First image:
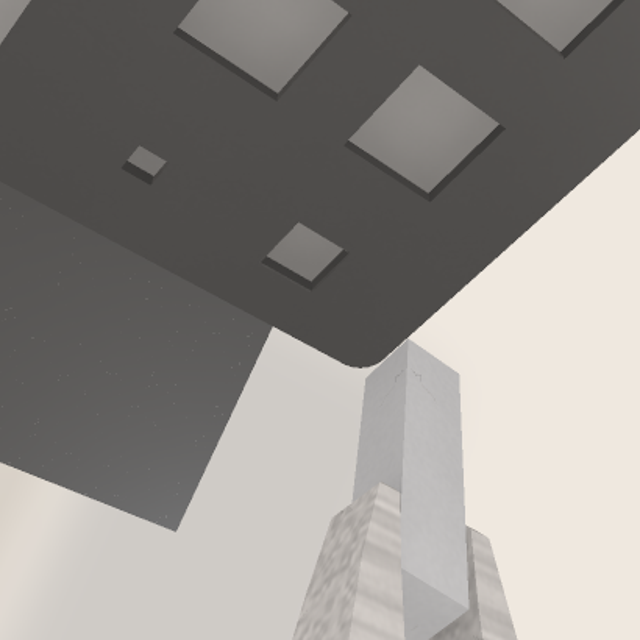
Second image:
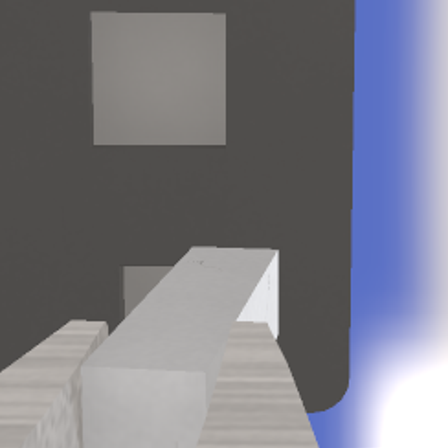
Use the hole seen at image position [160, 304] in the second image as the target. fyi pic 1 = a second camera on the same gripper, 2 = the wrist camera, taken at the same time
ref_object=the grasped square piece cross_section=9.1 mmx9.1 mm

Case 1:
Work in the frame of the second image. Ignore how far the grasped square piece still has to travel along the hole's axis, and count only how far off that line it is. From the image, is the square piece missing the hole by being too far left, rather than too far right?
No
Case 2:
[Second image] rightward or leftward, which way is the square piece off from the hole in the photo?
rightward
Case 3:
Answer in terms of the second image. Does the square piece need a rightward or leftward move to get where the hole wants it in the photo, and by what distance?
Leftward, 8 mm
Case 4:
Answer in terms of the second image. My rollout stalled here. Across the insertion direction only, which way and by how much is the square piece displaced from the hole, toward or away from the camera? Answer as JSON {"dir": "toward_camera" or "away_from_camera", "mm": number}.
{"dir": "toward_camera", "mm": 13}
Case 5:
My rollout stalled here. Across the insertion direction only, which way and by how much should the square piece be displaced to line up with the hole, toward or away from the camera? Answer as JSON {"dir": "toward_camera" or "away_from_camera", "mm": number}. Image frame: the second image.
{"dir": "away_from_camera", "mm": 13}
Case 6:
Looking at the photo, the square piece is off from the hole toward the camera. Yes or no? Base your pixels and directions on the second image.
Yes
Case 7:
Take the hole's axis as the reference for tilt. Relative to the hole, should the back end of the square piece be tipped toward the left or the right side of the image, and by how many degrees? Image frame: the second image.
Toward the right side, 8 degrees
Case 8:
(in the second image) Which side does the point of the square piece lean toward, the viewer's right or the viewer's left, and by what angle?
The viewer's right, 8°
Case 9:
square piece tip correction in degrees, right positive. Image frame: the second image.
-8
